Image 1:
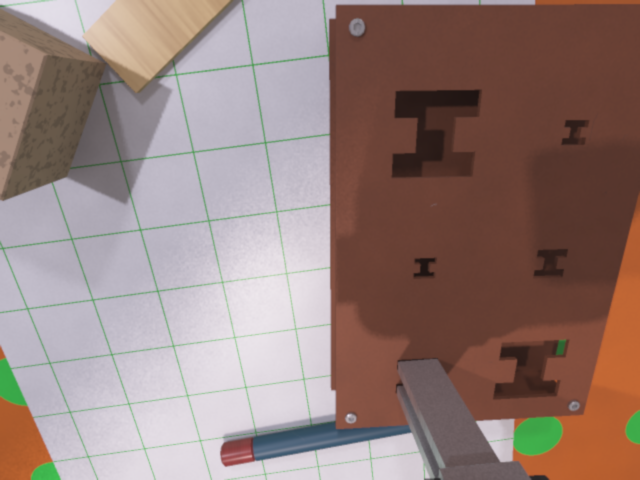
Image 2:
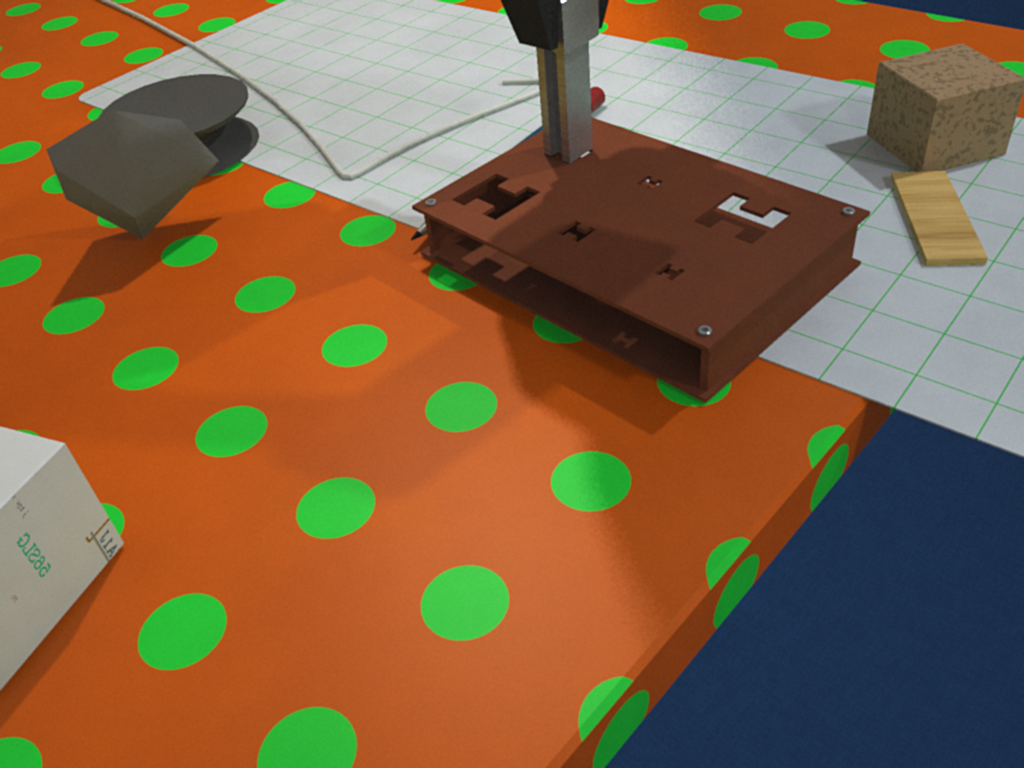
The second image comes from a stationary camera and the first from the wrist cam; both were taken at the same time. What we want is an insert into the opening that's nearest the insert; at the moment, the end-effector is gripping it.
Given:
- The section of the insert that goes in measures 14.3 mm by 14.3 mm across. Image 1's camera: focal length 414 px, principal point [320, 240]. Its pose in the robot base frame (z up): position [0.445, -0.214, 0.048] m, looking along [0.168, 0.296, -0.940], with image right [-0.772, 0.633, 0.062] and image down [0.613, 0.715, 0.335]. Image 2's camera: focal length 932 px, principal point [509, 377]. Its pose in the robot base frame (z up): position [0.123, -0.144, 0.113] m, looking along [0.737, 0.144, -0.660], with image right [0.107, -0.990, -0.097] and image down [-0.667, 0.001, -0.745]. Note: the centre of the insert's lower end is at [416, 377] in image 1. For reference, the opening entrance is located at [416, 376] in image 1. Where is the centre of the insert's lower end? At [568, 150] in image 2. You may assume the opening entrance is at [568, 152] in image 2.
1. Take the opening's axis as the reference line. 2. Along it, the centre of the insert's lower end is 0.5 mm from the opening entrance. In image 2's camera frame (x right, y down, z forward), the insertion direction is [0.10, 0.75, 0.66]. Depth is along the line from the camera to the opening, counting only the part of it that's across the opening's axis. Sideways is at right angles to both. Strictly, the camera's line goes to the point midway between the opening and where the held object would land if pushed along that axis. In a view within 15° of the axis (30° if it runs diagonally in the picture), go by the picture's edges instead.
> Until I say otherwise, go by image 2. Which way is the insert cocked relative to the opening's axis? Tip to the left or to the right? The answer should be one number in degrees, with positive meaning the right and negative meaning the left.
-0.3
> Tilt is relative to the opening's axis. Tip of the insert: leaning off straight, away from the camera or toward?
Away
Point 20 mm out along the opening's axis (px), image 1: [434, 416]
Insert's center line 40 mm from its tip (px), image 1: [462, 468]
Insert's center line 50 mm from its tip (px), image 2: [561, 33]
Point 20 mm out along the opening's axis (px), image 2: [565, 107]
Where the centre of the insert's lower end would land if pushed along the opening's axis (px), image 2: [568, 152]
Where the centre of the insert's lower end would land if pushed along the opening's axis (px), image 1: [416, 376]
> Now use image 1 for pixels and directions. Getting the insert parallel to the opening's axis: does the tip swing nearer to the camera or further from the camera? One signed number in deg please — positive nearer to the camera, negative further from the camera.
1.1
